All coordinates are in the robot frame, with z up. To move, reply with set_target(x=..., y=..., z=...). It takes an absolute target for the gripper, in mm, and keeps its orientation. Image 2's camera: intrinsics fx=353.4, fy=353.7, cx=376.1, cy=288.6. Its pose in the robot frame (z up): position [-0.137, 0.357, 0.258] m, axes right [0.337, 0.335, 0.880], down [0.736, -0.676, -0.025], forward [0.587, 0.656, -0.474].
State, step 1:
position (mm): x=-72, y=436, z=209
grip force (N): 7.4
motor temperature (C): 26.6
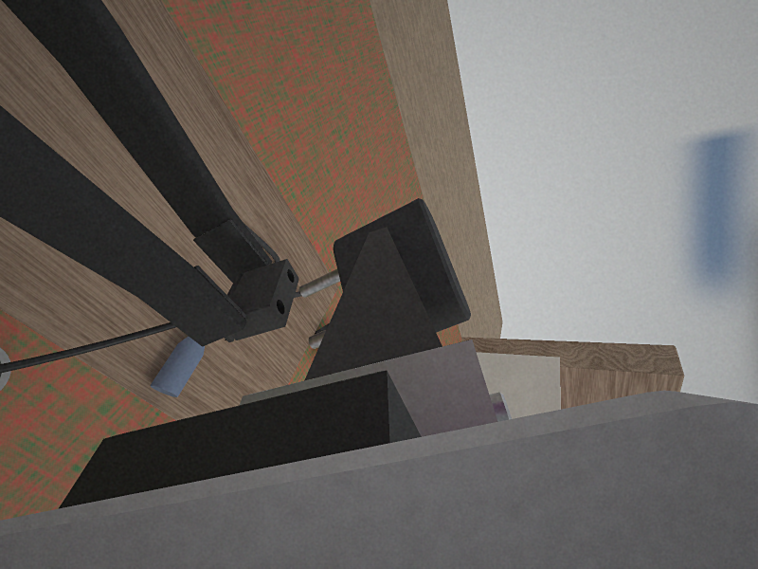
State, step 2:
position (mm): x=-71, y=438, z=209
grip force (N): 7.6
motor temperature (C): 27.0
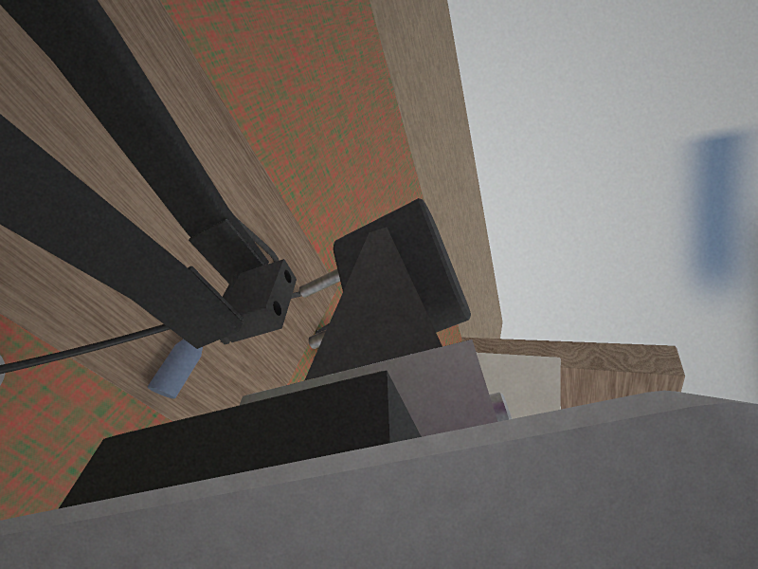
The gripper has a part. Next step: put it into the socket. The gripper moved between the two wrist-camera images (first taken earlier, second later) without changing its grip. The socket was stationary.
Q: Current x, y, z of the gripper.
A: x=-71, y=438, z=209
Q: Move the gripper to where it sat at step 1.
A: set_target(x=-72, y=436, z=209)
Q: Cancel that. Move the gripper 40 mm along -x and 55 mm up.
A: set_target(x=-111, y=438, z=264)
